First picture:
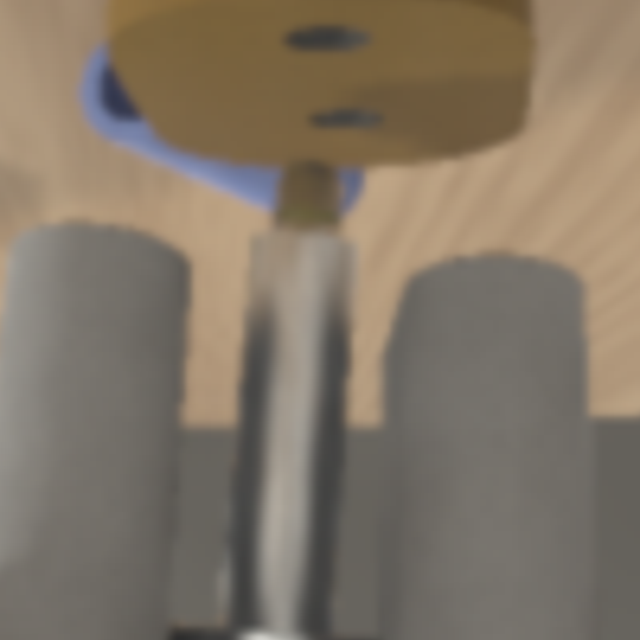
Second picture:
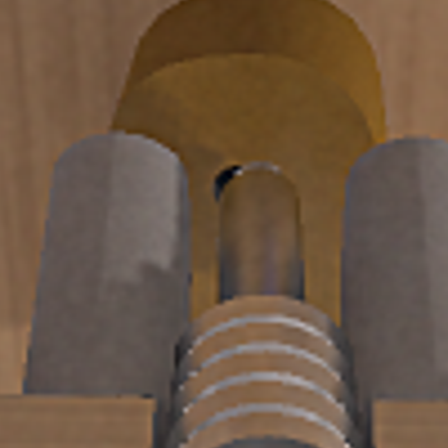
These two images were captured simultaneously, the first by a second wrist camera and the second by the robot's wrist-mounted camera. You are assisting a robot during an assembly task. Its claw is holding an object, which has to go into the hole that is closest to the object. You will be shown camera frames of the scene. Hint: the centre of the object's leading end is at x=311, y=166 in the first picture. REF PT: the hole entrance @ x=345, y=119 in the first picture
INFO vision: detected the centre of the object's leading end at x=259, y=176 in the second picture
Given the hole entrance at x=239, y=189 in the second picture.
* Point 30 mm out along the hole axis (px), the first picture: x=360, y=602
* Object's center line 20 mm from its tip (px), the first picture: x=286, y=479
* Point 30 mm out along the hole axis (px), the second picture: x=199, y=395
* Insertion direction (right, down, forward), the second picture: [0.09, -0.53, 0.84]
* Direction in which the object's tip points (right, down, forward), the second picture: [-0.01, -0.51, 0.86]
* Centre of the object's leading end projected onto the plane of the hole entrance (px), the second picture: x=261, y=162
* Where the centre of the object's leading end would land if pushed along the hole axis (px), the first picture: x=310, y=131
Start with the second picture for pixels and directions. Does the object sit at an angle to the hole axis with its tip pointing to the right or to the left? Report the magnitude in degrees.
5 degrees left
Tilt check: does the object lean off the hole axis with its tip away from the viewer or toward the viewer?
Away
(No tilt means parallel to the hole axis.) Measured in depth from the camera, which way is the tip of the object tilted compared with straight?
Away from the camera
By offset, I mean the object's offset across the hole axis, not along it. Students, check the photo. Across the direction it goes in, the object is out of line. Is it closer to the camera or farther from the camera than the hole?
Closer
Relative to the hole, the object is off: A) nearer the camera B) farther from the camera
A
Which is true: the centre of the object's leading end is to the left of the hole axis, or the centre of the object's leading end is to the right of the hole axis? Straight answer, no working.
Right
